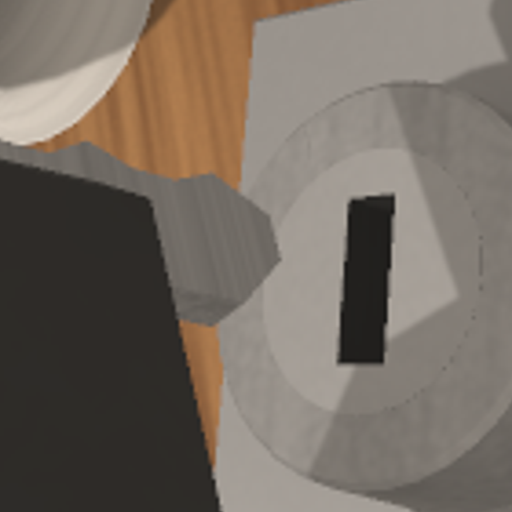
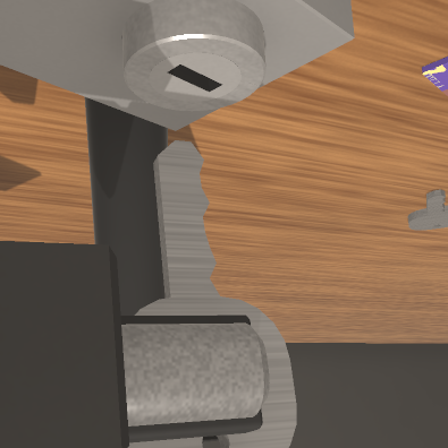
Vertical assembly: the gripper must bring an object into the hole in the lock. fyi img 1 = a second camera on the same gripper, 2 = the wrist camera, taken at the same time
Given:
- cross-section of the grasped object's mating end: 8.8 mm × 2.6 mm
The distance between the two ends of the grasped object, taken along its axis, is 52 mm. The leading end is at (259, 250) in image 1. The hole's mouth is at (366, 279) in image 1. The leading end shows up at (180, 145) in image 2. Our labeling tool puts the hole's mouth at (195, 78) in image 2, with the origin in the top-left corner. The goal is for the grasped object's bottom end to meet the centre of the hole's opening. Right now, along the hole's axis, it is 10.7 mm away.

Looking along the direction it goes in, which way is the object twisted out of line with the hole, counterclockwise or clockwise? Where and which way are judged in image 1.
It's twisted 24° counterclockwise out of line.

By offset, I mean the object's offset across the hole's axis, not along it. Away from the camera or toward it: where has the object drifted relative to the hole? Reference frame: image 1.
Toward it

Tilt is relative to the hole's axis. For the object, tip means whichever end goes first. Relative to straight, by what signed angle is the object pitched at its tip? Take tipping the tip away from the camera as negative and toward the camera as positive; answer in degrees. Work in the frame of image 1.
+5°

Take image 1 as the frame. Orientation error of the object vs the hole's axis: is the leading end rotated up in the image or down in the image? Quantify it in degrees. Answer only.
up, 4°

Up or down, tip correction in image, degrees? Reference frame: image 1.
Down 4°
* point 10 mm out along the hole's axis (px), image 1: (228, 235)
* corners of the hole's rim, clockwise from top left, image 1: (349, 198), (396, 193), (384, 364), (336, 366)
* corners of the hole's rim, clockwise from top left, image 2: (166, 72), (180, 63), (223, 84), (209, 92)
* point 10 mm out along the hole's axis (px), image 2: (198, 136)
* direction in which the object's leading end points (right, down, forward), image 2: [-0.11, -0.96, 0.27]
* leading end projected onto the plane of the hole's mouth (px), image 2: (177, 83)
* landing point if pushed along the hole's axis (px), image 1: (409, 298)

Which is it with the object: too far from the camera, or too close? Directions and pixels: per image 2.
Too far from the camera, 1 mm.

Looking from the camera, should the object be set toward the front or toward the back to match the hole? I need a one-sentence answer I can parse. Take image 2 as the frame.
It should be set toward the front.
